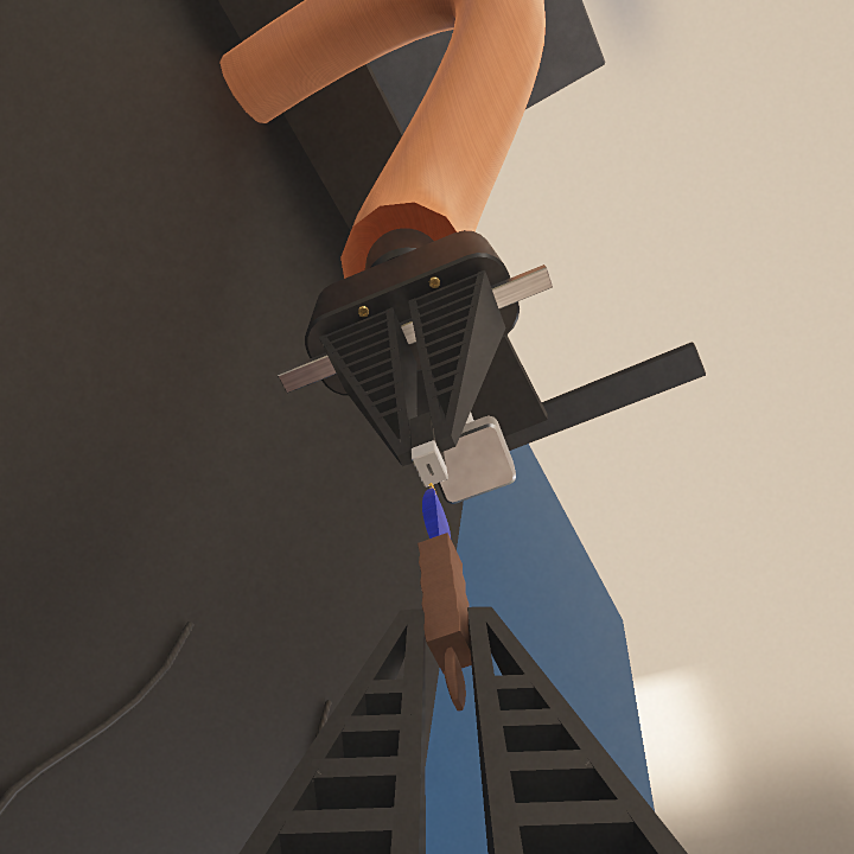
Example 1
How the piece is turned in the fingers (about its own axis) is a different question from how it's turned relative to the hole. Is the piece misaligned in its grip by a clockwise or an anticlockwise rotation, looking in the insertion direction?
Anticlockwise
